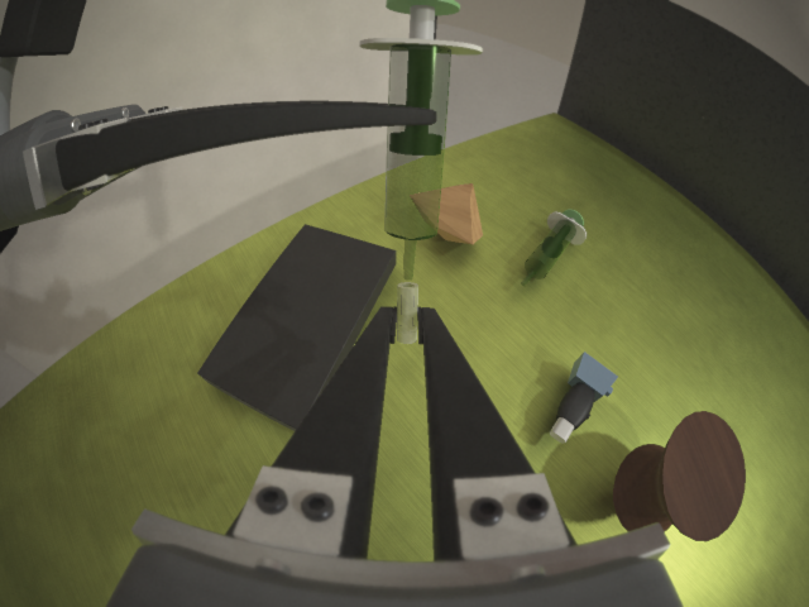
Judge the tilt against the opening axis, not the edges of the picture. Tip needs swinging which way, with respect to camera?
Toward the camera.
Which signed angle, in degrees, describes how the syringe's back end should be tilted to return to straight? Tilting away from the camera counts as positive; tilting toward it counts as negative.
+14°
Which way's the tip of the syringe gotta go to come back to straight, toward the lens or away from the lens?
Toward
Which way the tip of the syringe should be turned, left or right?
It should be turned to the right.
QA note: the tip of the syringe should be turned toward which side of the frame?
Right
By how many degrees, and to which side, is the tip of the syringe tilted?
2° to the left
